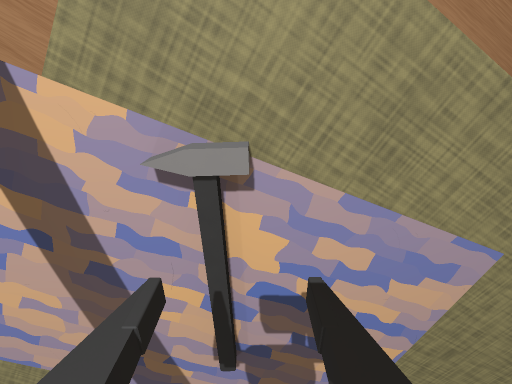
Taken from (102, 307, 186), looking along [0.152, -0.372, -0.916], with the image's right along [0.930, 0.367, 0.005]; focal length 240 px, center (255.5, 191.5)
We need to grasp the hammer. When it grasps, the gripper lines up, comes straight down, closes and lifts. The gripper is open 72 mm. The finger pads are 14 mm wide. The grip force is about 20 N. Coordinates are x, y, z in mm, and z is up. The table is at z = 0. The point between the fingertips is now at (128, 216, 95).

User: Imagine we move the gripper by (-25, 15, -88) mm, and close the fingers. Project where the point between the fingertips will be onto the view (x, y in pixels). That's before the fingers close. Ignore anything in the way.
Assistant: (220, 183)

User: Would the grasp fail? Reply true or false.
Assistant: false

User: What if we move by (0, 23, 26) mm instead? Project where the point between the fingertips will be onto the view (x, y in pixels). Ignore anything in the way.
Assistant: (250, 300)

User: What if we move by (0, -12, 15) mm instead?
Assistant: (224, 332)

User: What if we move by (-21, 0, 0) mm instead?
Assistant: (195, 277)

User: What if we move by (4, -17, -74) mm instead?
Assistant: (239, 235)
